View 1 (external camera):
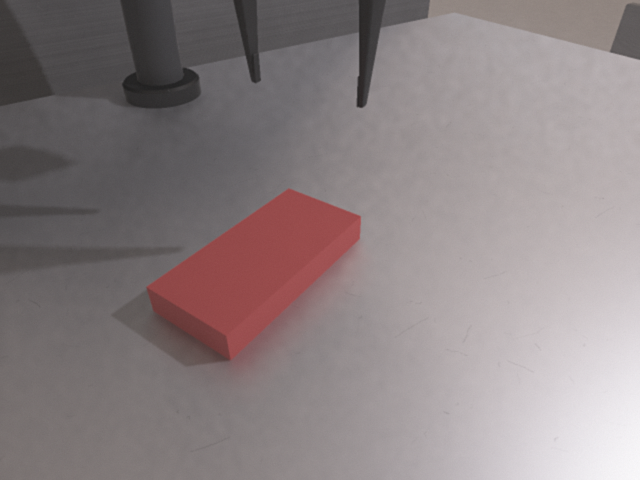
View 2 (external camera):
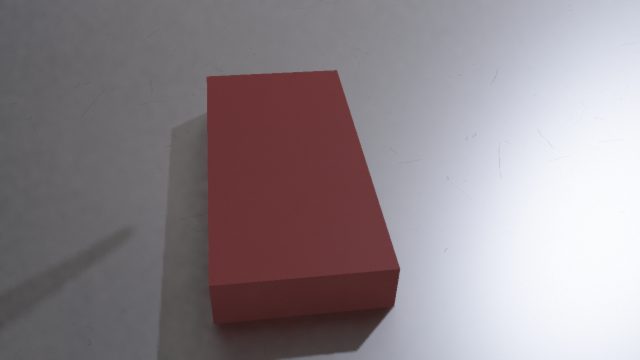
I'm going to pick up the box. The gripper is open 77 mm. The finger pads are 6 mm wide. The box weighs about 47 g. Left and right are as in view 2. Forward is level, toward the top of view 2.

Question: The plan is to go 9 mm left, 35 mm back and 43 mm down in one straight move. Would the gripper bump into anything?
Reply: No.
